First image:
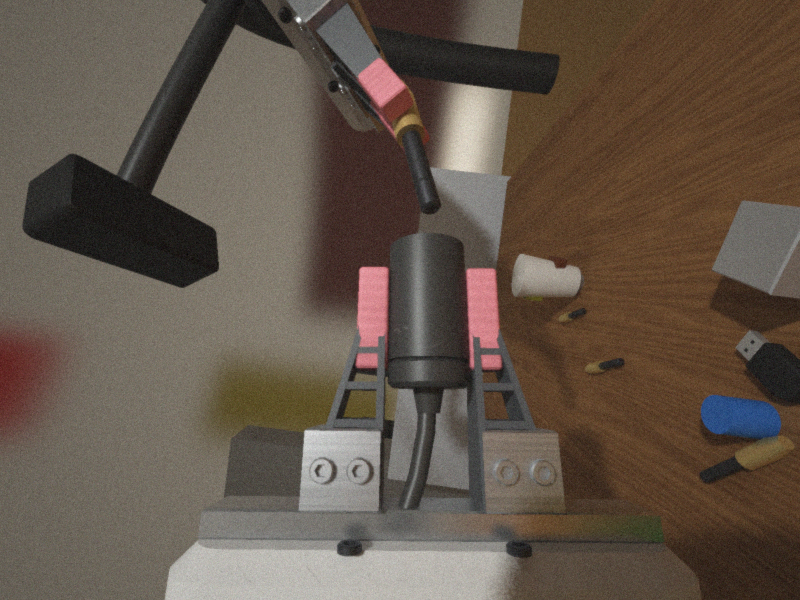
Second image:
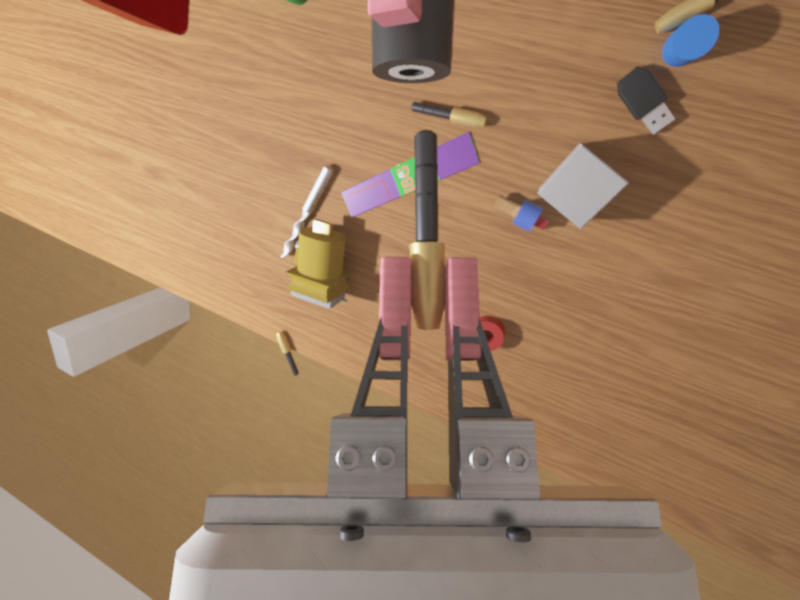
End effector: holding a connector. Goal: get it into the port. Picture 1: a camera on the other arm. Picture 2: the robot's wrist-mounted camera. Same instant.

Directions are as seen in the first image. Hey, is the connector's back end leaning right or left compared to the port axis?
Left

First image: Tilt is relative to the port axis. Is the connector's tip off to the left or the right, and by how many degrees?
The right, 12.7°

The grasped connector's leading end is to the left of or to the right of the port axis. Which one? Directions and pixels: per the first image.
Right

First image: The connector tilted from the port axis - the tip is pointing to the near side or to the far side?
Near side

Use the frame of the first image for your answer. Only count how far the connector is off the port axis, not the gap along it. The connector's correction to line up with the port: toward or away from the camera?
Toward
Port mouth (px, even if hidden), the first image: [426, 249]
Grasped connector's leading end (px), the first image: [431, 210]
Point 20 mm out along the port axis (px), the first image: [426, 186]
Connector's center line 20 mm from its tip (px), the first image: [417, 159]
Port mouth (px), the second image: [411, 72]
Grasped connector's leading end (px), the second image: [425, 133]
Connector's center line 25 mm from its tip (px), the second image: [426, 225]
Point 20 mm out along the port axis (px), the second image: [410, 155]
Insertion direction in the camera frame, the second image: [0.01, -0.96, -0.29]
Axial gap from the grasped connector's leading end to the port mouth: 14 mm
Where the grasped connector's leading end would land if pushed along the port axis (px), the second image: [427, 73]
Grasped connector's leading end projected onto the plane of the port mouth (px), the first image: [432, 254]

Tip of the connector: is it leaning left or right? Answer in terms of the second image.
Left.

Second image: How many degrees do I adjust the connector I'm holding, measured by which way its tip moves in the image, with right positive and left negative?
2.2°

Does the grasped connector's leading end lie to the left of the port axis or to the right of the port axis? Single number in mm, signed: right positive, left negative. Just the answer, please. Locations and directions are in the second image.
4
